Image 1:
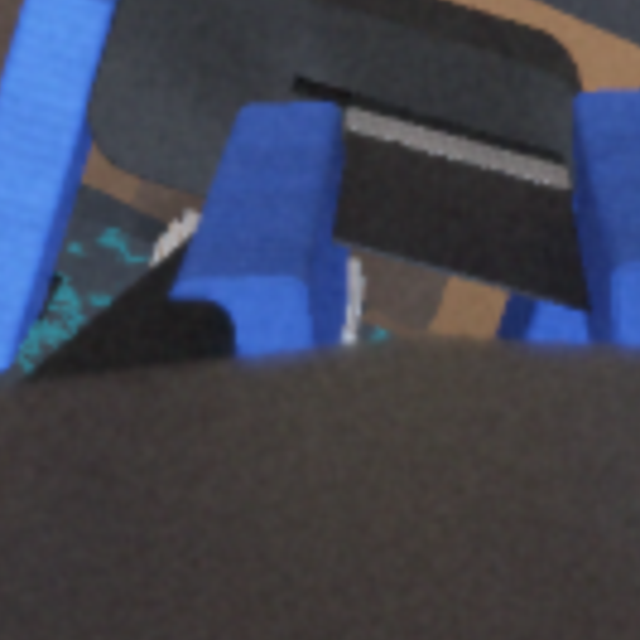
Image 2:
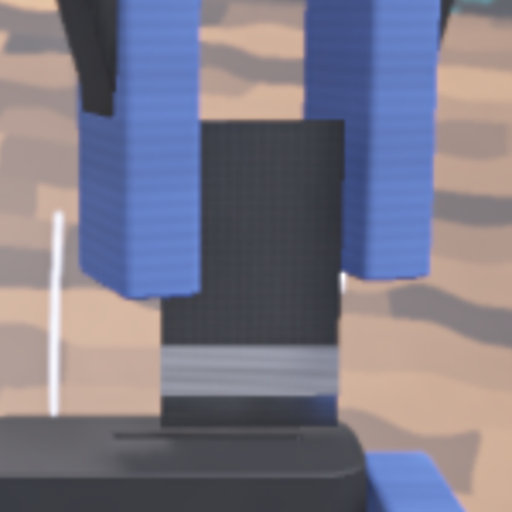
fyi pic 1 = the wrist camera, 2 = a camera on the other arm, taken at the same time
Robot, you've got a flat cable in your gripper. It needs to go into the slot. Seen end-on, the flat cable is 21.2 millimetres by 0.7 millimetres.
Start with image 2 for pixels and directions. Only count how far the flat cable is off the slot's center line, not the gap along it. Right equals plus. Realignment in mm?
-5 mm
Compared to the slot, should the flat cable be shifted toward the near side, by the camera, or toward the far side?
Toward the near side, 1 mm.
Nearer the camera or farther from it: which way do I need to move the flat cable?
Nearer the camera.
